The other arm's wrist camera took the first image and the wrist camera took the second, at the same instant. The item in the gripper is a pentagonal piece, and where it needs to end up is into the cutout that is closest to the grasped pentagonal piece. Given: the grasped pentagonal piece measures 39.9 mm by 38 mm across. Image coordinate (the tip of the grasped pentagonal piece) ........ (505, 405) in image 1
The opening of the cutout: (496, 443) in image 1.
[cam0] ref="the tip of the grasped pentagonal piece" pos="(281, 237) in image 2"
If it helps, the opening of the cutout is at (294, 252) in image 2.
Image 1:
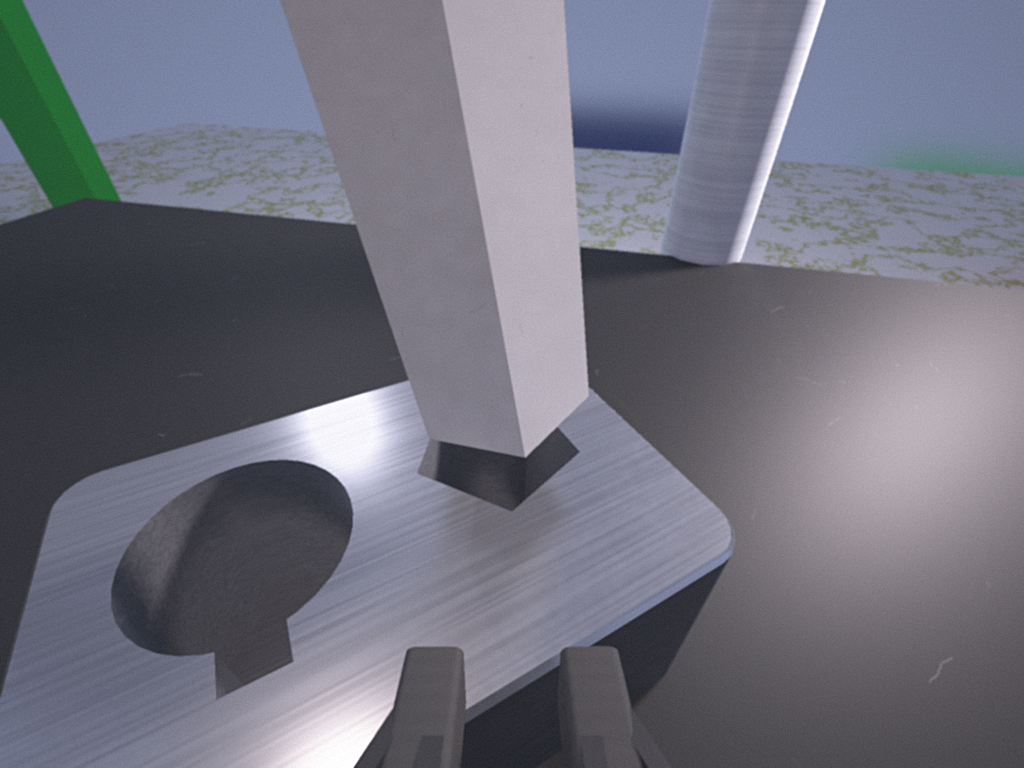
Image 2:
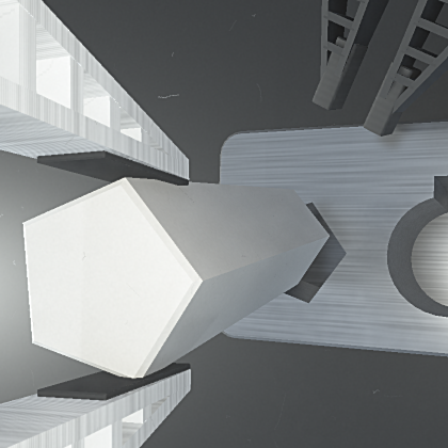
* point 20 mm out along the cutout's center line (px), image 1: (496, 389)
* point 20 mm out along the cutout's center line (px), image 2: (279, 250)
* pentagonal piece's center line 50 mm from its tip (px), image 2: (247, 245)
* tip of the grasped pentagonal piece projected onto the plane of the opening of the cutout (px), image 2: (296, 239)
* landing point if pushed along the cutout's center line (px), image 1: (504, 456)

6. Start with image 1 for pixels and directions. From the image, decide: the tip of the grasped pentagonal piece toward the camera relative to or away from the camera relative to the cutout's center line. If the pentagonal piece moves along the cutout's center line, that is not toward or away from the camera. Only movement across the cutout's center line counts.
toward

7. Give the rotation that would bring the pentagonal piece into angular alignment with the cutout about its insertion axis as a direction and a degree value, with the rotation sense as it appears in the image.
clockwise 3 deg

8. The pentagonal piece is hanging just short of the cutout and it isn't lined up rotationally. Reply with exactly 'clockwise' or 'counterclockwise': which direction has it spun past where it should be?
counterclockwise

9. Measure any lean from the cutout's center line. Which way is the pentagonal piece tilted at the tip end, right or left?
Right

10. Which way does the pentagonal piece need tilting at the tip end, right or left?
Left

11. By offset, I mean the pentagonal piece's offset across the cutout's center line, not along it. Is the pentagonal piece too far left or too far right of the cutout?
right

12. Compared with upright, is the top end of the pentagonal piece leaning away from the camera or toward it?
away
